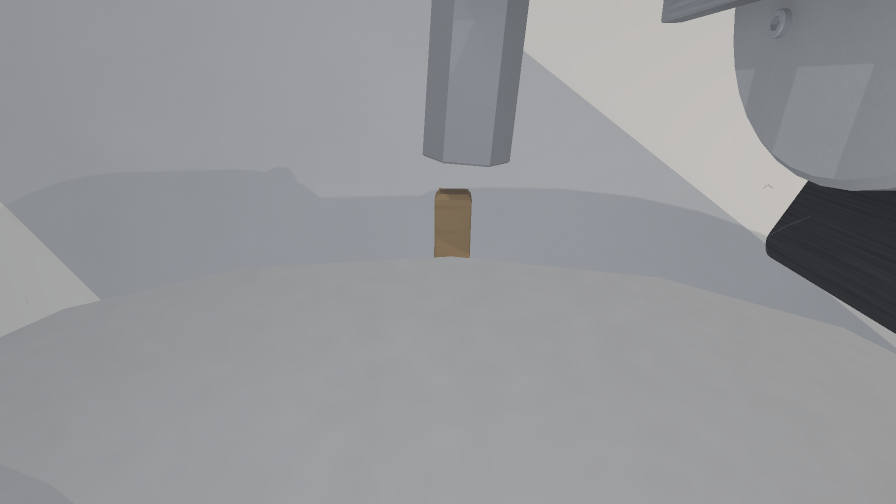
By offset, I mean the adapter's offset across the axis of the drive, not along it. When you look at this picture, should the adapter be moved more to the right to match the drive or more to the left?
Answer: left
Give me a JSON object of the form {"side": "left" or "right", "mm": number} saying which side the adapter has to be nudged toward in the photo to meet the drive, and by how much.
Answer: {"side": "left", "mm": 2.0}
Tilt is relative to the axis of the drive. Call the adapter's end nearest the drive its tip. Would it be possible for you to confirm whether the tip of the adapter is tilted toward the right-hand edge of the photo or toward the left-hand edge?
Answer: It is tilted toward the left-hand edge.
